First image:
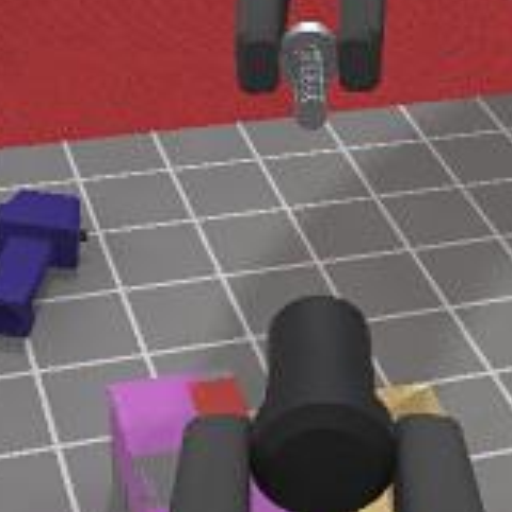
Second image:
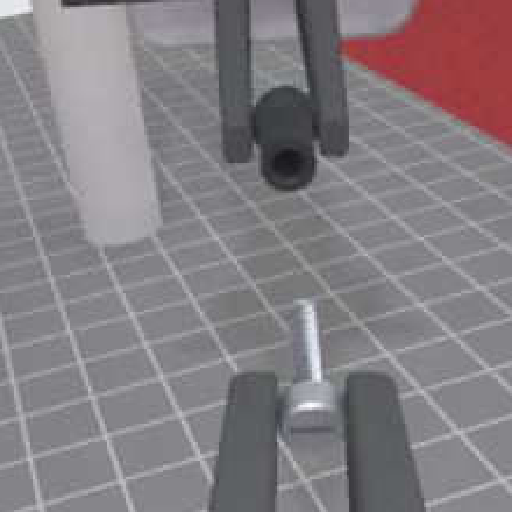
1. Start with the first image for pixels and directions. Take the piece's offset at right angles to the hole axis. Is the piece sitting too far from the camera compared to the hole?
No
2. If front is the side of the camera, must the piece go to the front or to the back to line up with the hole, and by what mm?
To the back, 3 mm.
